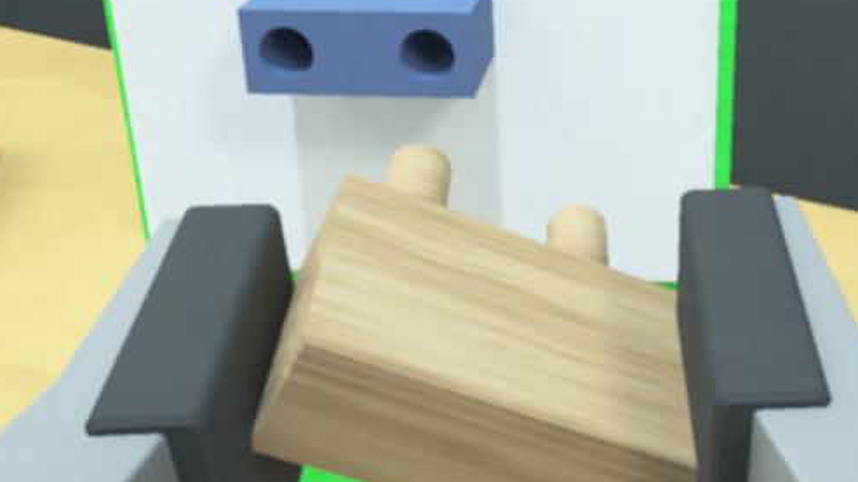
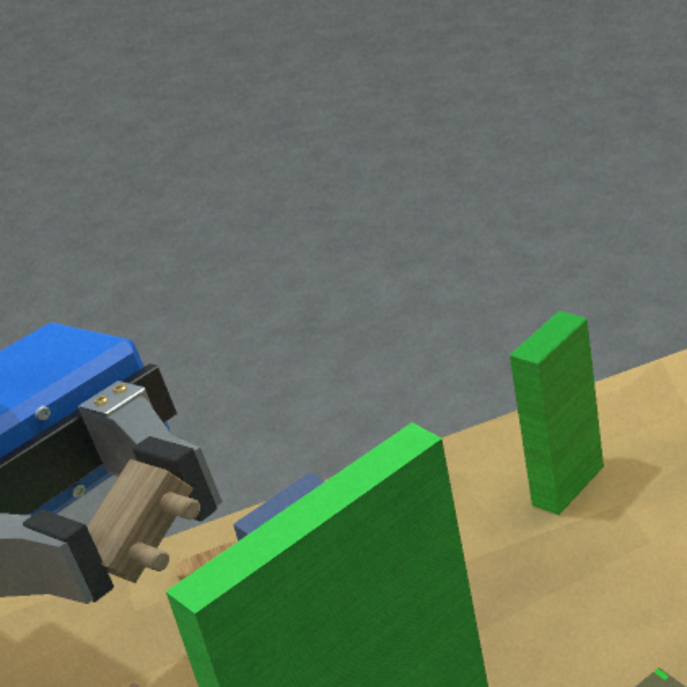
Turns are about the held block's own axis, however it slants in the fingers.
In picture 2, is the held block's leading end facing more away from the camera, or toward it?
toward
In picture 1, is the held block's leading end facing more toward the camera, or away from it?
away
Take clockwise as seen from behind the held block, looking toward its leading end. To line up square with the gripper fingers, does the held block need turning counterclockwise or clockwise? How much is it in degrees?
counterclockwise, 28°
